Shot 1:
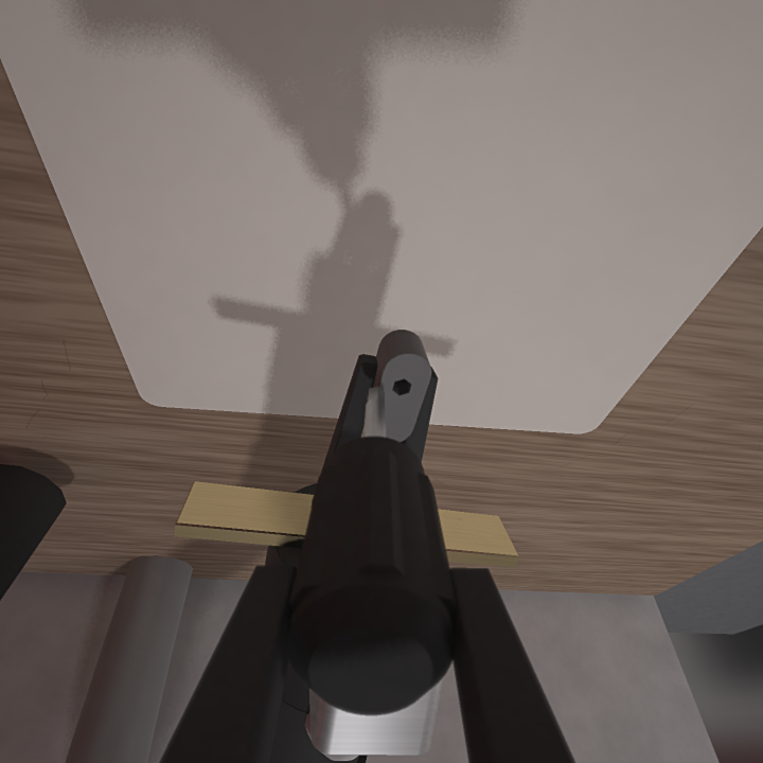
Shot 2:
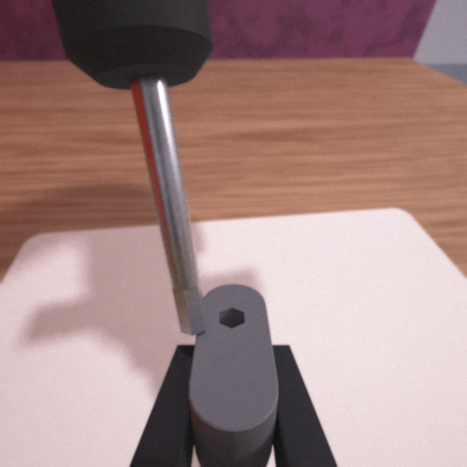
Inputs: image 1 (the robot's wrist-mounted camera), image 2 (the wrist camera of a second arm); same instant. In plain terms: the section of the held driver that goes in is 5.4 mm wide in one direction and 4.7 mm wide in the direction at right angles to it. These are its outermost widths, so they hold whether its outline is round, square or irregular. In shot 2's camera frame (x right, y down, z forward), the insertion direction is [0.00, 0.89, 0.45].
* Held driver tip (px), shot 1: x=375, y=394
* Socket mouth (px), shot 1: x=401, y=387
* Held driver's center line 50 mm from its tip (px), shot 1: x=373, y=491
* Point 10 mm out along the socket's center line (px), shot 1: x=406, y=406
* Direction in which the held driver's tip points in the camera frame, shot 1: [-0.01, -0.34, 0.94]
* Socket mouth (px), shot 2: x=231, y=317
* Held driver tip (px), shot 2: x=194, y=328
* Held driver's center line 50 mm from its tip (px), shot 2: x=139, y=30
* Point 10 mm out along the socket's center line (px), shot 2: x=231, y=278
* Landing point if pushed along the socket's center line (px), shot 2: x=194, y=330
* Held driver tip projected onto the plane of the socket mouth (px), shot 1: x=375, y=393

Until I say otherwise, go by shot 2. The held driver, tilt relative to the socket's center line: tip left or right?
Right

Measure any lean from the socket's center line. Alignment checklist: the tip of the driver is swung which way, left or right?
right

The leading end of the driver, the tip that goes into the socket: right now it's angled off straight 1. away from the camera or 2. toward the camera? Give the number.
2

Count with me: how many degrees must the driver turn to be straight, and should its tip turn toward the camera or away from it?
10 degrees, away from the camera.

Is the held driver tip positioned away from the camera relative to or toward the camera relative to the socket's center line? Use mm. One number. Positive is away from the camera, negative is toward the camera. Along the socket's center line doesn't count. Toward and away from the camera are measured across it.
-2.8

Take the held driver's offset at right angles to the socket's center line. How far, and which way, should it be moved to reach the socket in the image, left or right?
7.5 mm right

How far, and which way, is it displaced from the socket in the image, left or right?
7.5 mm left
